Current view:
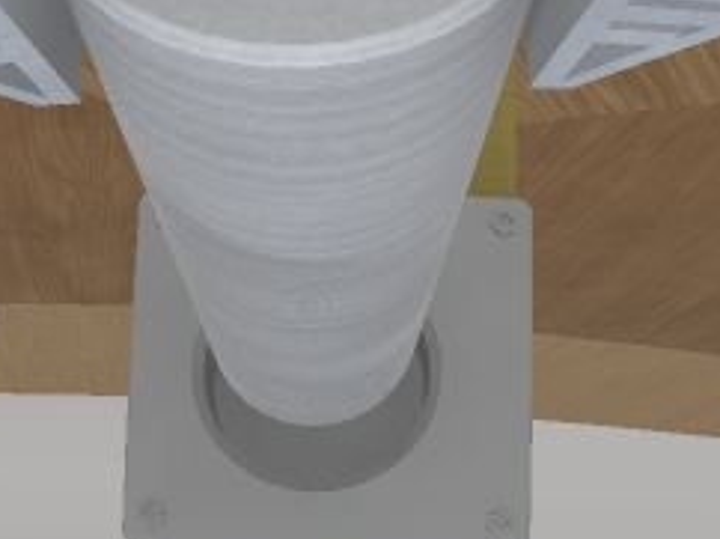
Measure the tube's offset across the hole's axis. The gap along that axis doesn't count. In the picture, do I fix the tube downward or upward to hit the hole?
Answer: Fix it downward in the picture.

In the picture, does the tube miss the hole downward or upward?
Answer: It misses upward in the picture.
